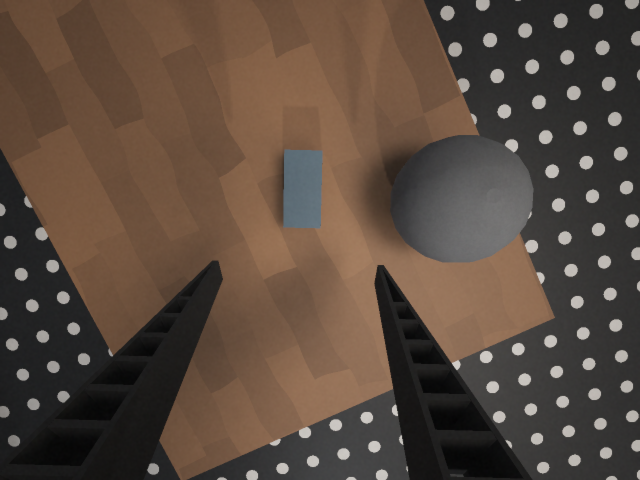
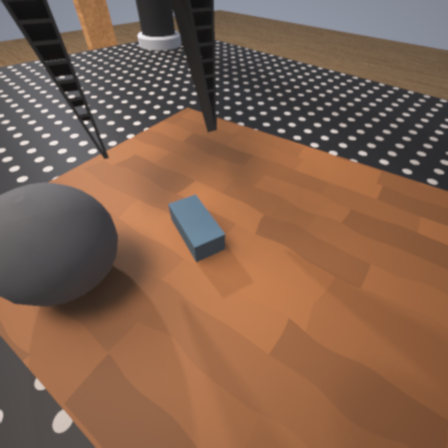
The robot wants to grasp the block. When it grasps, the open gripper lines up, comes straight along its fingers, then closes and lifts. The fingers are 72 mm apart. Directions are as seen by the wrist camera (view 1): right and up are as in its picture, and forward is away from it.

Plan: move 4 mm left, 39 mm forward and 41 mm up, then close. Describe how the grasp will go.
It's held firmly, and lifts cleanly.
